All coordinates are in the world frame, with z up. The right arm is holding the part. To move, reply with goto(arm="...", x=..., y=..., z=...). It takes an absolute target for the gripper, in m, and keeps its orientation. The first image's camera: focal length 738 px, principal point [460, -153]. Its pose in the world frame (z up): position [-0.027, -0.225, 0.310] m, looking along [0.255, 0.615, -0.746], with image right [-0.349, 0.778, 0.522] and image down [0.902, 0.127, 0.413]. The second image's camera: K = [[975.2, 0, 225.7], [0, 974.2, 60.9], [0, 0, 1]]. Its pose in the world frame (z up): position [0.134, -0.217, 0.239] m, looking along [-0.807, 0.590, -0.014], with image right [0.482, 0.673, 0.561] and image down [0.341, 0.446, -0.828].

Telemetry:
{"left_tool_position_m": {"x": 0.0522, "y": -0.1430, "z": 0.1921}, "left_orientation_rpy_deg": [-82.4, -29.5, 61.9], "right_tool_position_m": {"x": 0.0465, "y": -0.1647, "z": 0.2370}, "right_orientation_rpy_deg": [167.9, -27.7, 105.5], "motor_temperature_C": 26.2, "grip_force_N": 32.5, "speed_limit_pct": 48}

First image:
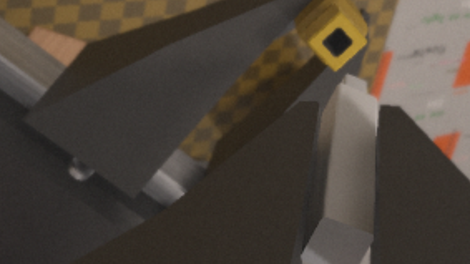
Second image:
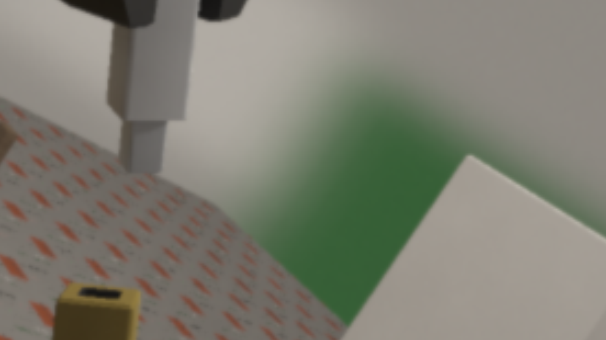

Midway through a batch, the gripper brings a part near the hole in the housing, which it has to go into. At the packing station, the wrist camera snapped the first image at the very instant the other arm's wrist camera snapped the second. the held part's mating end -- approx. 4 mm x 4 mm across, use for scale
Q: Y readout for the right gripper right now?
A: -0.1647
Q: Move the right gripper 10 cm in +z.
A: goto(arm="right", x=0.0465, y=-0.1647, z=0.3370)
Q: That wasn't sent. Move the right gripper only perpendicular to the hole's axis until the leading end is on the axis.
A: goto(arm="right", x=0.0436, y=-0.1658, z=0.2355)
